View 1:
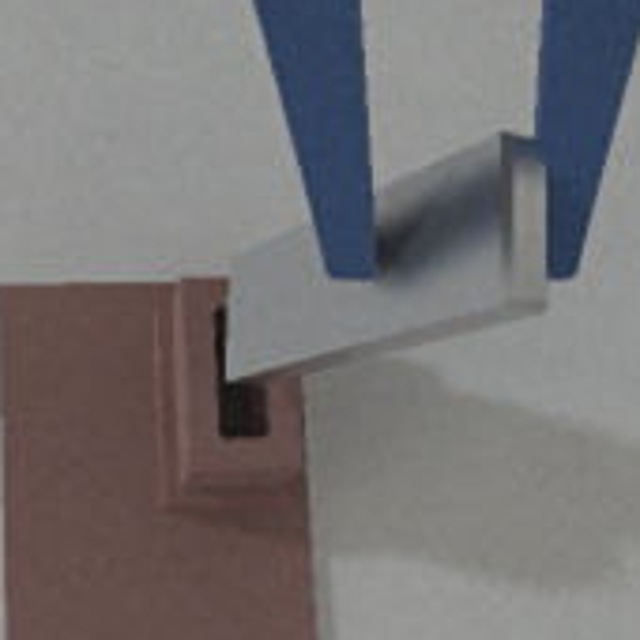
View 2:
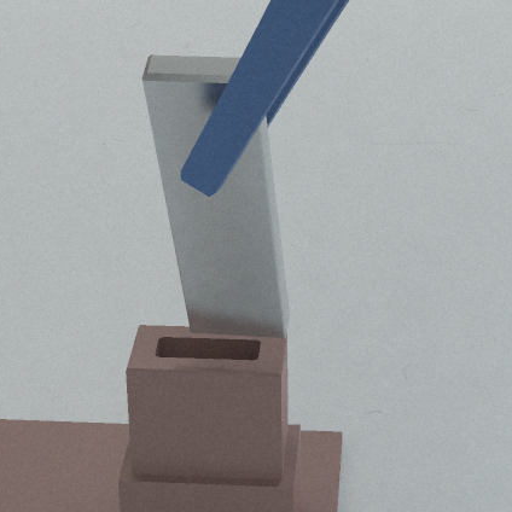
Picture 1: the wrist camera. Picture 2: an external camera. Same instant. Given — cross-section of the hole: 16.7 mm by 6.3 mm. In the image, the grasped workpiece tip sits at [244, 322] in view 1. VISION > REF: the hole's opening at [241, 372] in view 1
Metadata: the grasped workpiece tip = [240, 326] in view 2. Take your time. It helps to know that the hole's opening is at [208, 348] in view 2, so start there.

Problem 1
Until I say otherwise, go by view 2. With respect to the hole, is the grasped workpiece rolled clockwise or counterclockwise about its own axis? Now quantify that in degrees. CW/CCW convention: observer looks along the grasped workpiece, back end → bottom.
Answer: clockwise, 5°

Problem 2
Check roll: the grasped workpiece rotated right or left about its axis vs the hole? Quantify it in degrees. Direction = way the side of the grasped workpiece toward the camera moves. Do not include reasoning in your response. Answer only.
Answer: left, 5°

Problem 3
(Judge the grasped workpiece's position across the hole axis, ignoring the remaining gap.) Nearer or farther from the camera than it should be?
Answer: nearer

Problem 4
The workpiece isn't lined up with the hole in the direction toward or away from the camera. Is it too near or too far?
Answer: Too near

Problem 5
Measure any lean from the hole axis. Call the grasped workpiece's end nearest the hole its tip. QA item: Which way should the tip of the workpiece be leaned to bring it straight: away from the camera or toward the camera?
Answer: The tip should be leaned 20° toward the camera.

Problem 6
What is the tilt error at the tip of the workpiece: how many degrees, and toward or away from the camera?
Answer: 20° away from the camera

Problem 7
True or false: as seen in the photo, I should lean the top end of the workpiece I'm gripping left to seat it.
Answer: False

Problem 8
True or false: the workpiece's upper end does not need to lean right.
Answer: false
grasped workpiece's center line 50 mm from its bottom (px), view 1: [492, 233]
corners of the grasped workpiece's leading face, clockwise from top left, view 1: [230, 261], [261, 266], [257, 383], [225, 379]
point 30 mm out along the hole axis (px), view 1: [270, 320]
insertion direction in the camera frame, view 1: [-0.26, 0.17, 0.95]
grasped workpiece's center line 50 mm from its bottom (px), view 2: [204, 94]
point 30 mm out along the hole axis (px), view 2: [202, 180]
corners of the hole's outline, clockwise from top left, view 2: [159, 336], [261, 340], [258, 360], [154, 356]
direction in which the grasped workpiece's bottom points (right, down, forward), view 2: [0.10, 0.65, 0.76]
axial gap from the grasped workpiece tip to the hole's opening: 4.4 mm
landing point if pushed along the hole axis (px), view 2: [241, 349]
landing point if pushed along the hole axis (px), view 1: [240, 329]

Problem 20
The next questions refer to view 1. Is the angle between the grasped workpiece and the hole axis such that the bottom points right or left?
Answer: left

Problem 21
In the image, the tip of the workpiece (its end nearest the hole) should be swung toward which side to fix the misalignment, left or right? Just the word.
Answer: right
